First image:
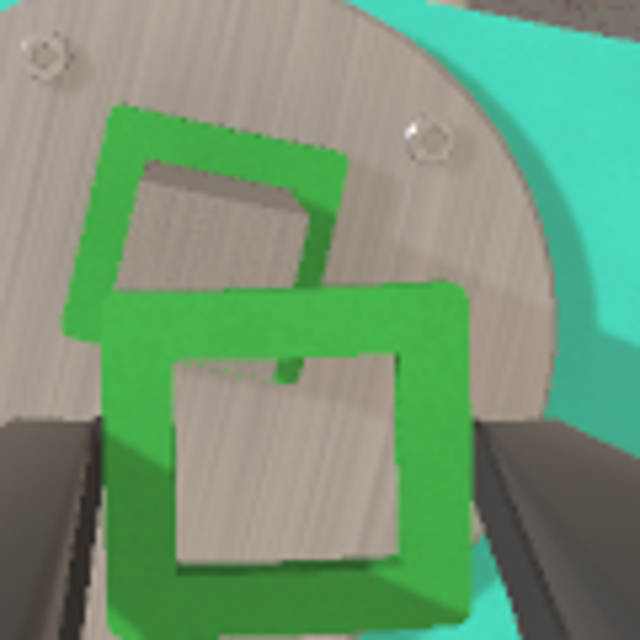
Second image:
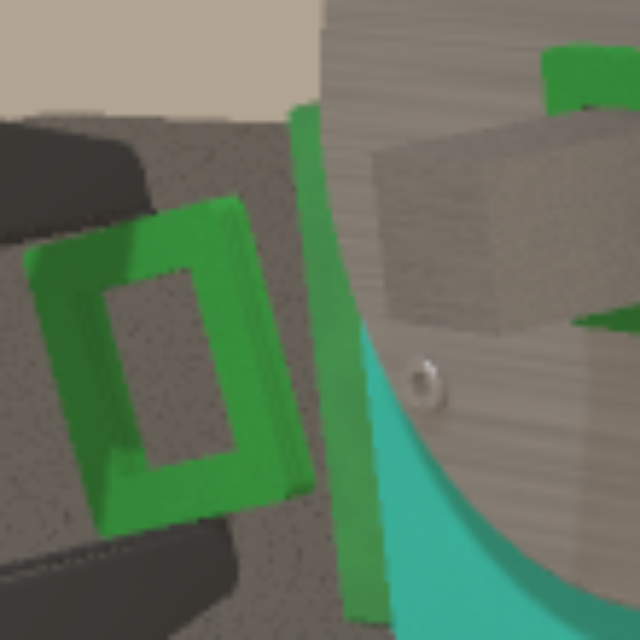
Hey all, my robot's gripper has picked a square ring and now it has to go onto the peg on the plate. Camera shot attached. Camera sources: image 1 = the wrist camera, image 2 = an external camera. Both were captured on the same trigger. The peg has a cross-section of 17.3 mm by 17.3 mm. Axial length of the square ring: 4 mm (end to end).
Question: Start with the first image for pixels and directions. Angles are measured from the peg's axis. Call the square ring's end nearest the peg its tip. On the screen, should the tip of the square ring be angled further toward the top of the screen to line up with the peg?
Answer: Yes
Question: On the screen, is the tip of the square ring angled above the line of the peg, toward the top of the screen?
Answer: No
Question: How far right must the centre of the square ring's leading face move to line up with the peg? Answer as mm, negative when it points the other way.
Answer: -6.5
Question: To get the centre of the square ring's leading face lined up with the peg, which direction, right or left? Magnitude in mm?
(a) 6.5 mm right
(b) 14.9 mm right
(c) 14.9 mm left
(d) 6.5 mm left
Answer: d
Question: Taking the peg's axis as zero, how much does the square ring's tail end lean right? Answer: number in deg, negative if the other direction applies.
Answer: -0.1
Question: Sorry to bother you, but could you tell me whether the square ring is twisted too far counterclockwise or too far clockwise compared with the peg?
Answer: Counterclockwise
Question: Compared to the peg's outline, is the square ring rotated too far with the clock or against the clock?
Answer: against
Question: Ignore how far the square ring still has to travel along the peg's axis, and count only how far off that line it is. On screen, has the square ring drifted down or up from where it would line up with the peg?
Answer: Down
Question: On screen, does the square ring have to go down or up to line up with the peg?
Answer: Up
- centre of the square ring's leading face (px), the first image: (286, 458)
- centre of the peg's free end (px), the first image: (205, 281)
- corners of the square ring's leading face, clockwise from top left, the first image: (104, 290), (458, 279), (464, 611), (110, 624)
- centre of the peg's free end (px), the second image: (434, 243)
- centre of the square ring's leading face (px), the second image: (184, 366)
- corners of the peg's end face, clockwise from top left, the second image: (370, 151), (482, 163), (499, 336), (388, 321)
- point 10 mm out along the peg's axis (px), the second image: (357, 260)
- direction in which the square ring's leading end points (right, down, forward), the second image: [0.59, -0.27, 0.76]
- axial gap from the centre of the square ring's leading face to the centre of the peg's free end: 24.8 mm
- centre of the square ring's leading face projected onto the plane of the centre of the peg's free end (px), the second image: (379, 321)
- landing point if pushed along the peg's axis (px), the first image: (270, 393)
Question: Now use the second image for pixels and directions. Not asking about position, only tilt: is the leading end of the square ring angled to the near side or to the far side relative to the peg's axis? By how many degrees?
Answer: 5.3 deg to the far side
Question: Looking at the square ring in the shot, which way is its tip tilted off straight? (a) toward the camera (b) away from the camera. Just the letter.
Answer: b
